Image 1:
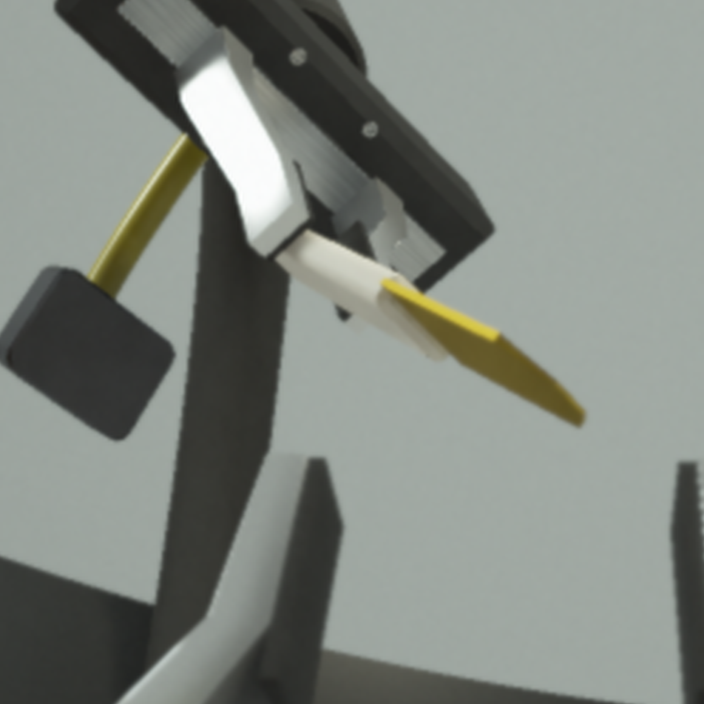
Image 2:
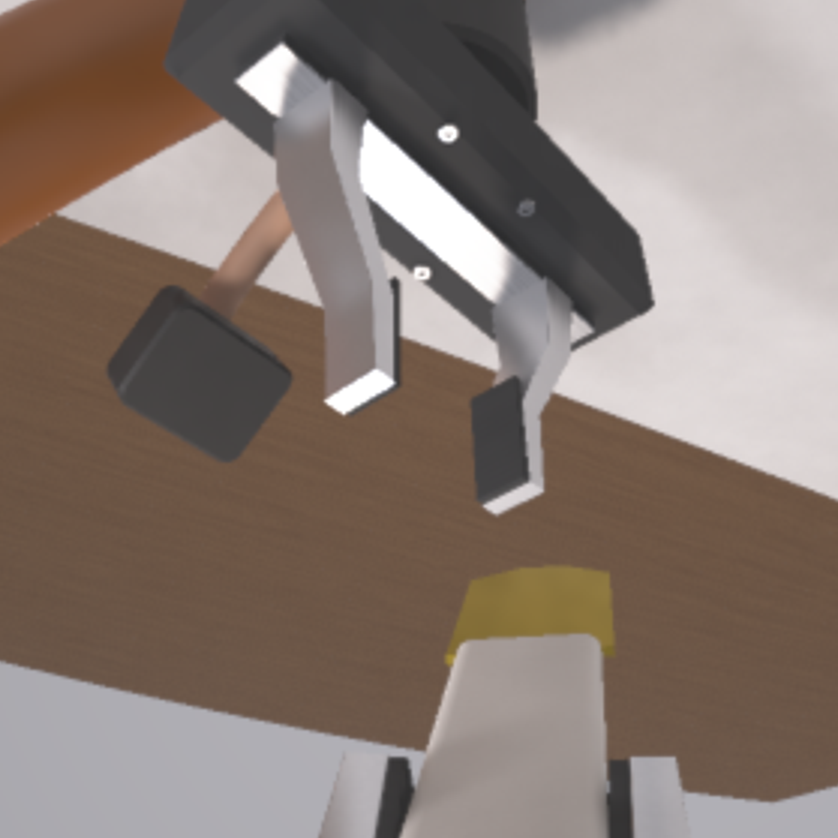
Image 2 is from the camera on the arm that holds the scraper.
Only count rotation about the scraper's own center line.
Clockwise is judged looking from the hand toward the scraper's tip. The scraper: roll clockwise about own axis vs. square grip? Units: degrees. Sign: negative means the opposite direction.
-4
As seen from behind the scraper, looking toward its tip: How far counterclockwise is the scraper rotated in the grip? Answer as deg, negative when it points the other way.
4
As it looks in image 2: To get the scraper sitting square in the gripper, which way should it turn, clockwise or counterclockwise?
Clockwise
